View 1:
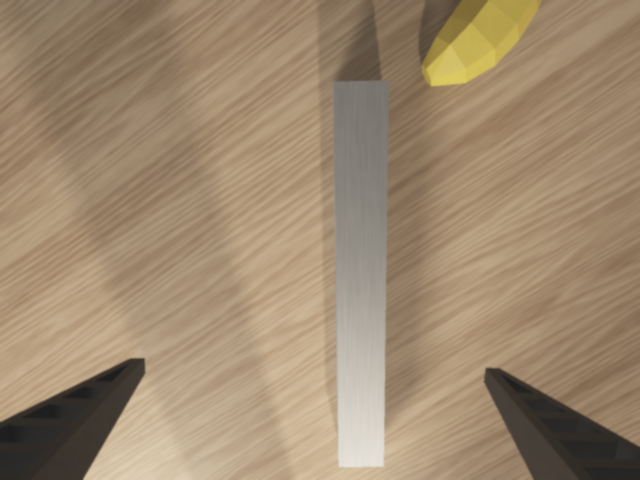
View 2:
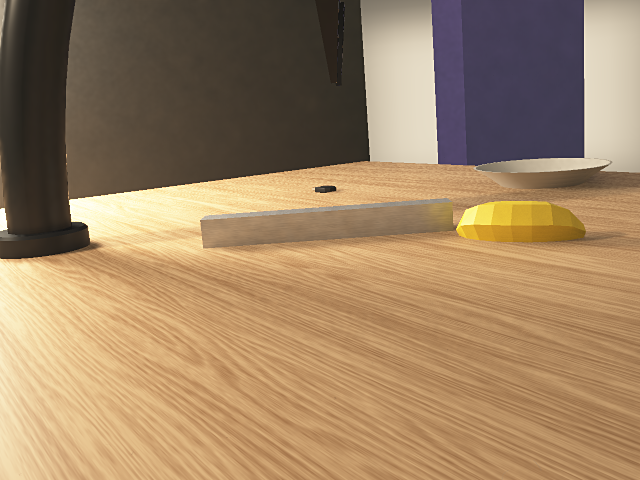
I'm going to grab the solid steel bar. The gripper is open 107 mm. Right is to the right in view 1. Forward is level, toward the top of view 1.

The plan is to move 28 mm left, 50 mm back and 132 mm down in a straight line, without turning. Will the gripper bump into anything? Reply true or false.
true
